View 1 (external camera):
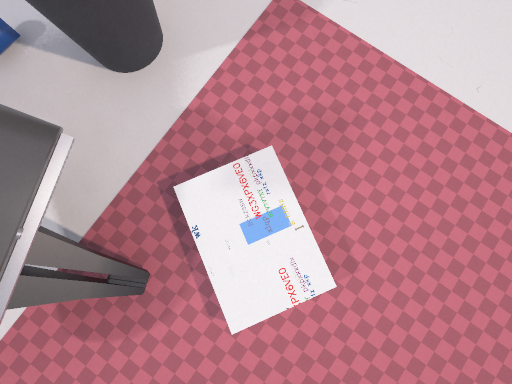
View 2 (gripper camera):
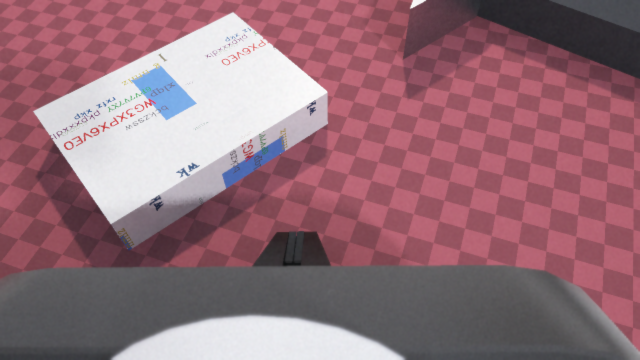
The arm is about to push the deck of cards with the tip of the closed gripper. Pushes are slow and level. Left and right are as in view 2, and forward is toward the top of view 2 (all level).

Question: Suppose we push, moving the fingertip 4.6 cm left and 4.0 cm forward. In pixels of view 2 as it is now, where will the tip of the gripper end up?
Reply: (175, 143)

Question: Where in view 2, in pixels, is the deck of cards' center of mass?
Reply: (187, 117)

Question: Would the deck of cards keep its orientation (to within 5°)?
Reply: No
